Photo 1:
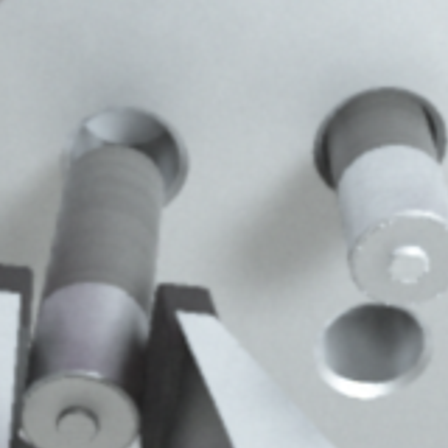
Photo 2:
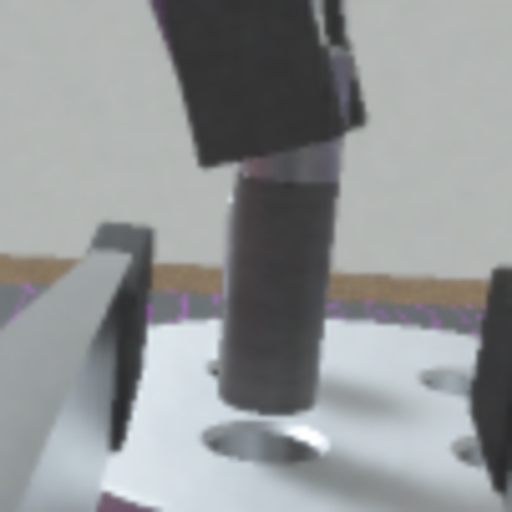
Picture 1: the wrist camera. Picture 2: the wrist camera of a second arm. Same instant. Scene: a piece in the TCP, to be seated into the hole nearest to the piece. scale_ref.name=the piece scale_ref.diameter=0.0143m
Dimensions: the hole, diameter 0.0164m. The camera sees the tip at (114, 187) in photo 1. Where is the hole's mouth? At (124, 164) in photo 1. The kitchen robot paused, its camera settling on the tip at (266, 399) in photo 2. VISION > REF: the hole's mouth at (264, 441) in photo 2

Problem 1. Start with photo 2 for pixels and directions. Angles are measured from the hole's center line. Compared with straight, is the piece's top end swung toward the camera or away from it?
The top end is swung toward the camera.

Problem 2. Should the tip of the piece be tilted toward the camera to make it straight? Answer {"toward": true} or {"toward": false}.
{"toward": true}

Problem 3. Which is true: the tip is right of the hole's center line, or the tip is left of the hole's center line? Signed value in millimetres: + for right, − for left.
-0.1

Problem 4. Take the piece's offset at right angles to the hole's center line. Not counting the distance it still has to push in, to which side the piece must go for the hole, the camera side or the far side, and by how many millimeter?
To the far side, 1.2 mm.

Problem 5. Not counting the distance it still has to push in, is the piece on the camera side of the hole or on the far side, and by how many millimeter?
On the camera side, 1.2 mm.

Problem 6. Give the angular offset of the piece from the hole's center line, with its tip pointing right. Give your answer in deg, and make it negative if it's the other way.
-1
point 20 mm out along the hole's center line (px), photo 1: (120, 238)
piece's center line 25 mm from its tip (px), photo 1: (98, 291)
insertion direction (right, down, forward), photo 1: [0.07, -0.62, 0.79]
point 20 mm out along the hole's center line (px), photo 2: (274, 307)
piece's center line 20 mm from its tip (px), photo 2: (279, 264)
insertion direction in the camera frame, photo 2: [-0.07, 0.96, 0.25]
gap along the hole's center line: 6.7 mm
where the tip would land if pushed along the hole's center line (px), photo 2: (263, 443)
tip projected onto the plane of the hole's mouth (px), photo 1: (115, 164)

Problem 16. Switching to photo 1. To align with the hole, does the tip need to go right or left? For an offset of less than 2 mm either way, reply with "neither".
neither
